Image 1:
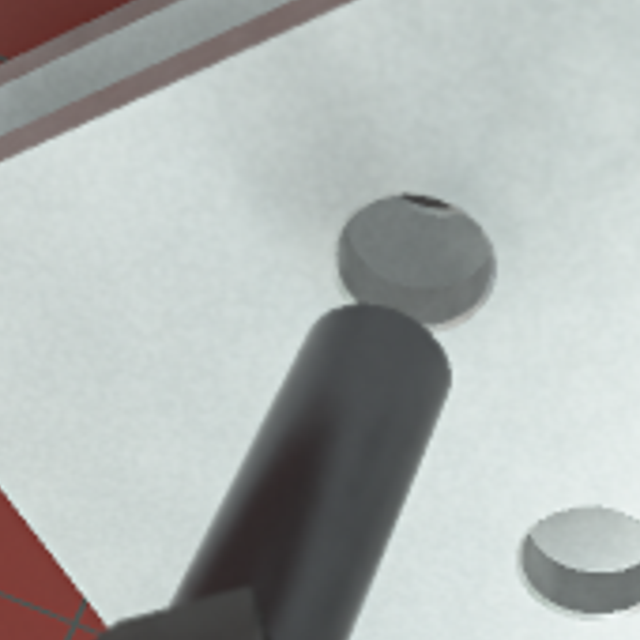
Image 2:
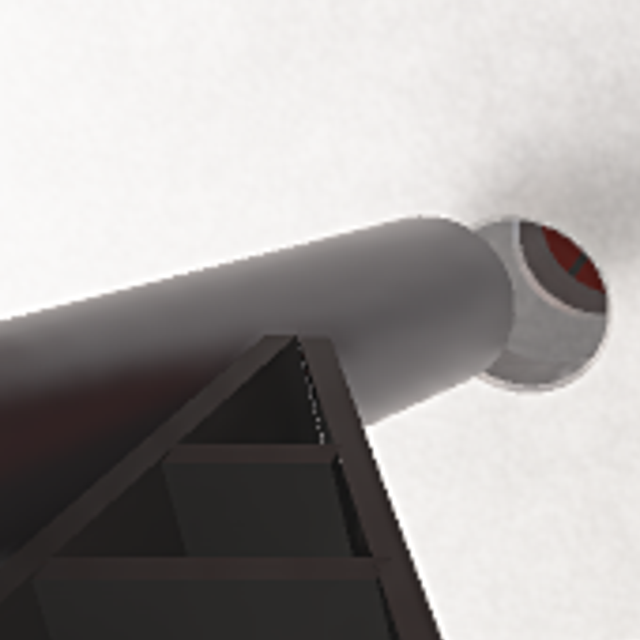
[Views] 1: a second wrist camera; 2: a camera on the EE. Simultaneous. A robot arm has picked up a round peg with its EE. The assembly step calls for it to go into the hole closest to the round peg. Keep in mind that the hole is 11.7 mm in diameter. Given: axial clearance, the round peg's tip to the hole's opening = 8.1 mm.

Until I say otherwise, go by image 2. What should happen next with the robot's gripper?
Tilt the round peg's back end 8.4 degrees toward the bottom of the picture, pivoting on its leading end. Move the round peg 3.1 mm to the right and 2.5 mm toward the bottom of the picture. Then push it straight in.

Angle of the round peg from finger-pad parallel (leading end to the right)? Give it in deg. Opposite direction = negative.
+1.3
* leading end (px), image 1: (376, 366)
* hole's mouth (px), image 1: (412, 265)
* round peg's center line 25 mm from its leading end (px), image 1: (268, 604)
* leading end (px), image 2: (428, 302)
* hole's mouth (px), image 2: (520, 305)
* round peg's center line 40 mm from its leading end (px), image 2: (115, 412)
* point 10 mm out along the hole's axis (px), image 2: (470, 348)
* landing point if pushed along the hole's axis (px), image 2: (470, 269)
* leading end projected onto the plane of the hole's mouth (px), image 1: (391, 304)
